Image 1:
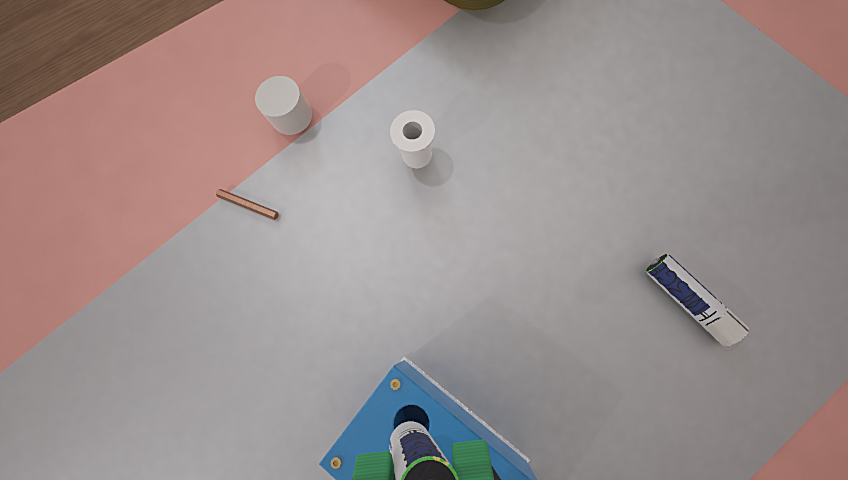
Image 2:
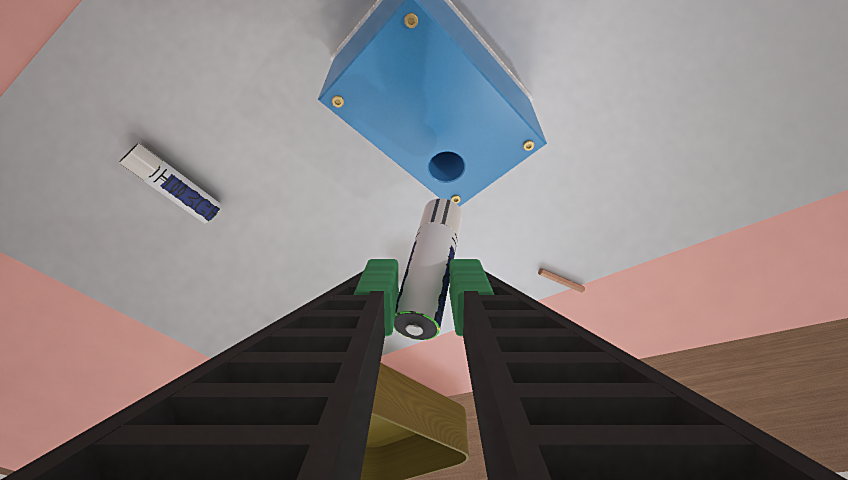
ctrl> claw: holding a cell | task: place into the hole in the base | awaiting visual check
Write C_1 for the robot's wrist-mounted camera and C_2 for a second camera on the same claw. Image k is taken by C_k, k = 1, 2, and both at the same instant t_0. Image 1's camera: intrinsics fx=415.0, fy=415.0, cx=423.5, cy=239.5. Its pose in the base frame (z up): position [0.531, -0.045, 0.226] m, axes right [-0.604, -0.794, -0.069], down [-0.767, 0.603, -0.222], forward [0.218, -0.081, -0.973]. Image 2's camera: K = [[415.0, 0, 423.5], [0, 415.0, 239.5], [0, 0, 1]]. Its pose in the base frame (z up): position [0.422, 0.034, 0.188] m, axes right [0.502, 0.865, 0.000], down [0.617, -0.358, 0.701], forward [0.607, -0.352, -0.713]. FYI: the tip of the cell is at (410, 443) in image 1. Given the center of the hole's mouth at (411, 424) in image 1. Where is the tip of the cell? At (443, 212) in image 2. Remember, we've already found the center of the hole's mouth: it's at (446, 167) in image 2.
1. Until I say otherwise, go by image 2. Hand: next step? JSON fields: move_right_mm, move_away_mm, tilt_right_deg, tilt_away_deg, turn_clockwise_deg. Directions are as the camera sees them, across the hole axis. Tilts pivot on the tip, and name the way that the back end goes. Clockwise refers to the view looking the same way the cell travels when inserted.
{"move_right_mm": 2.3, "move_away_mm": 0.8, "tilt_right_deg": 11, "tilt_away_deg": 0, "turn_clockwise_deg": 0}
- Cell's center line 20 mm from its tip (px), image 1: (416, 458)
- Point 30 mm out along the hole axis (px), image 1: (402, 442)
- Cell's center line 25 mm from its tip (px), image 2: (430, 262)
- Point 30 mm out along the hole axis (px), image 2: (449, 214)
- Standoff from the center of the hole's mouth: 29.8 mm
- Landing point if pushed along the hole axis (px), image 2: (440, 166)
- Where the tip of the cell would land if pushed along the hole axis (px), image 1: (417, 425)
